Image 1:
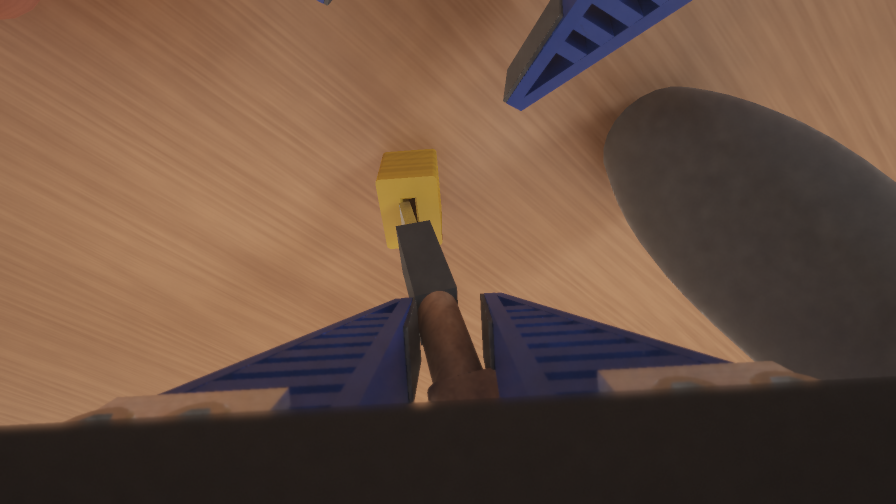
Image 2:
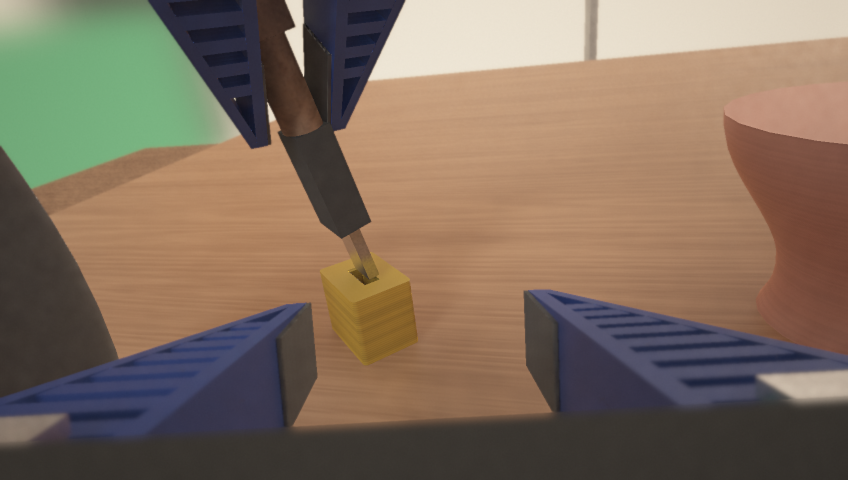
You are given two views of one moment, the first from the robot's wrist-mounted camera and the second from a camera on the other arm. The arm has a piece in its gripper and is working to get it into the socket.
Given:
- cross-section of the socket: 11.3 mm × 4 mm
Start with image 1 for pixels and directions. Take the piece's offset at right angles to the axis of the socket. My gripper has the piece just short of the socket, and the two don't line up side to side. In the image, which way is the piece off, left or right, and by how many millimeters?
Left, 2 mm
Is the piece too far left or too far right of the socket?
left
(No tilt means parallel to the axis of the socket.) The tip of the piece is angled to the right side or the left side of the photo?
It is angled to the left side.
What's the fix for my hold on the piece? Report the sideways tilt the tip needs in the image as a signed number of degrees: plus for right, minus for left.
13°
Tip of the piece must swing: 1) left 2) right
2
